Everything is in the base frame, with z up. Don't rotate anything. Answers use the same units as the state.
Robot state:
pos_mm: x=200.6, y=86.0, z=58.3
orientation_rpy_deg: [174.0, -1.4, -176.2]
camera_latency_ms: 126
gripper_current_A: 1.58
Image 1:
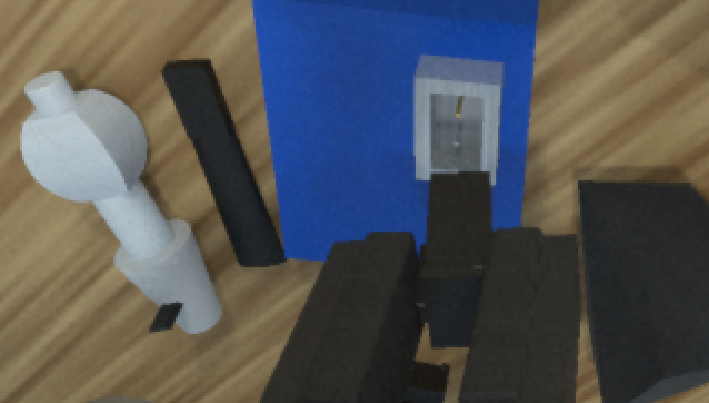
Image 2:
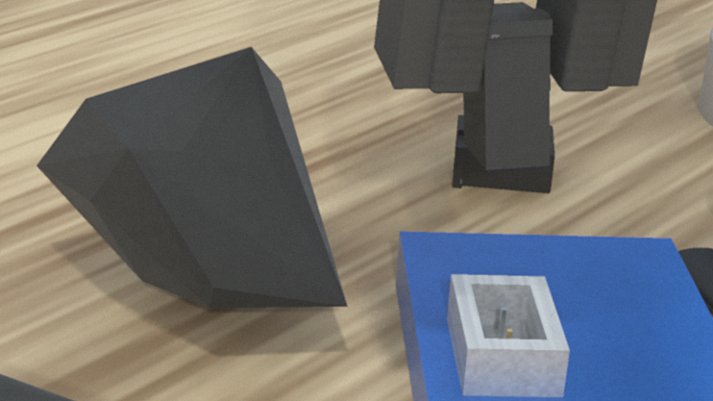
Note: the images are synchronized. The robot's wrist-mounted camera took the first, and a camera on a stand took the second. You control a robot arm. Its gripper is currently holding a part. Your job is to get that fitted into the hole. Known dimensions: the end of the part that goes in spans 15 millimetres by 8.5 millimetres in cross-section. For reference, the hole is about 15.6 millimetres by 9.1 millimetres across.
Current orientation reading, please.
[174.0, -1.4, -176.2]
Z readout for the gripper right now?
58.3
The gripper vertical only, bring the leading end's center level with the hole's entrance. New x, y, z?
x=200.6, y=86.0, z=30.6
